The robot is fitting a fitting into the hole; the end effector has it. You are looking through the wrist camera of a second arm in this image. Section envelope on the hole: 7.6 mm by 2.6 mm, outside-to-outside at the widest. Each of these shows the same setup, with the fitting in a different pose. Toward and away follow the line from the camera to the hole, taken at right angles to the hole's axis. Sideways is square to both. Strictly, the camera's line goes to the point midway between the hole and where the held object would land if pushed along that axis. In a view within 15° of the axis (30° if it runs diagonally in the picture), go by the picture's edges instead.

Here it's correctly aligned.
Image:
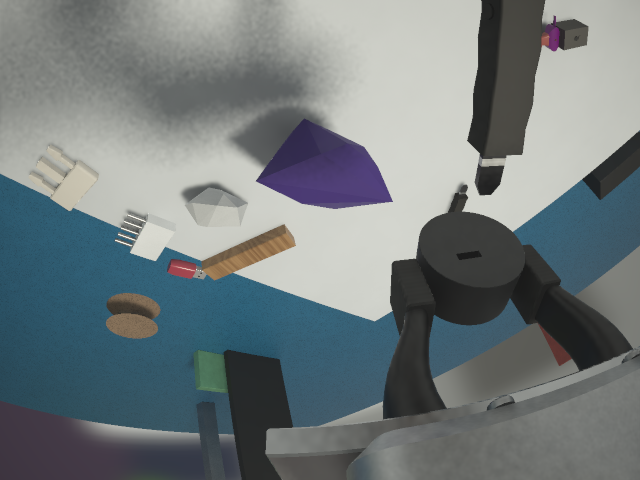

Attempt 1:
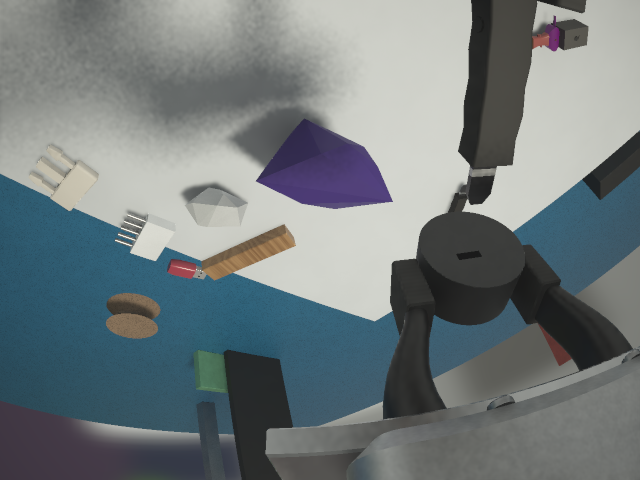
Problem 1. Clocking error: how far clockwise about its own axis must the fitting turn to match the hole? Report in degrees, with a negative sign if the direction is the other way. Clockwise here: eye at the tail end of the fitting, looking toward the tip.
0

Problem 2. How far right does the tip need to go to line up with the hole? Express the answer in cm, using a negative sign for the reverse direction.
0.2

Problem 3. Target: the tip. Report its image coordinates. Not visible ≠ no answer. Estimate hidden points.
[475, 203]

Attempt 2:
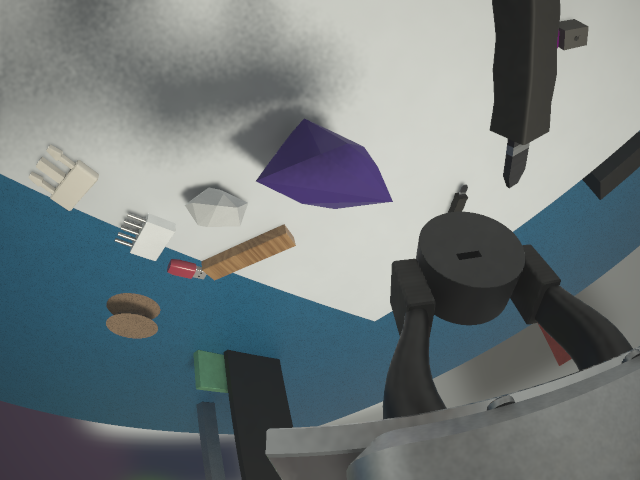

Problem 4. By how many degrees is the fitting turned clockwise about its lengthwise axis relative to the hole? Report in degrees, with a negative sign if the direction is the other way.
-24

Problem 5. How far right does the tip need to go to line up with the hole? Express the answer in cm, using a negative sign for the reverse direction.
-0.6

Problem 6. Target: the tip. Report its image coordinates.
[512, 184]

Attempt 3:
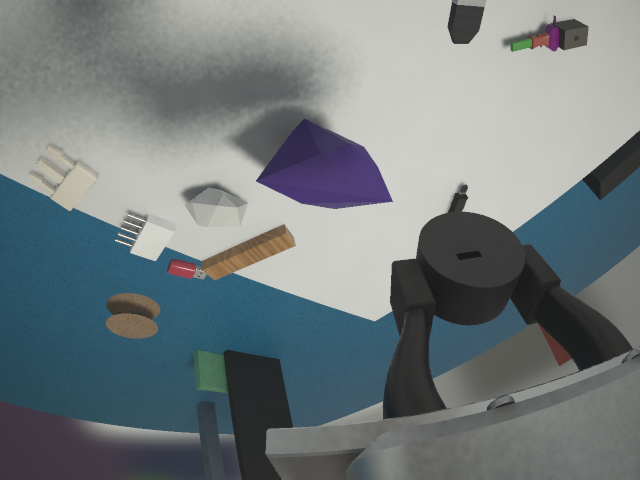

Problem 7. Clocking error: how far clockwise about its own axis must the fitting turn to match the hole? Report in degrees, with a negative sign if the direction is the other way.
12

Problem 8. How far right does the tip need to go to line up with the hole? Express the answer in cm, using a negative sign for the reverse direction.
1.0

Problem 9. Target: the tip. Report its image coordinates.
[460, 43]
